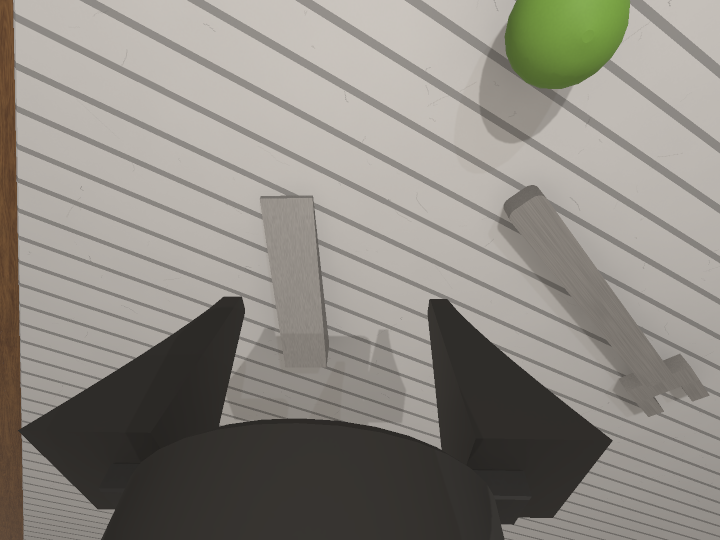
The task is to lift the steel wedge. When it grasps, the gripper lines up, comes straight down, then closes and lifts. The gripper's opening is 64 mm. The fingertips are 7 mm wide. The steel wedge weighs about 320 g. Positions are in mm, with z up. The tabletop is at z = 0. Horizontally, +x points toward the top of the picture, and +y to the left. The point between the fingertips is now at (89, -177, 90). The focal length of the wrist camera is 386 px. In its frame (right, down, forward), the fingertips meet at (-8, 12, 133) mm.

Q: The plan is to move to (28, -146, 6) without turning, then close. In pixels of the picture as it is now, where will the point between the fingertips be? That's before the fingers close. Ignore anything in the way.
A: (298, 283)

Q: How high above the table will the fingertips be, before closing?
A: 6 mm

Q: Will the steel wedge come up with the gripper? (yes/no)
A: yes

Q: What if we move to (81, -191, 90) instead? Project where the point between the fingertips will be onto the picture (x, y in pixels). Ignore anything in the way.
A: (377, 322)

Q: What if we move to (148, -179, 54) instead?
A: (342, 97)
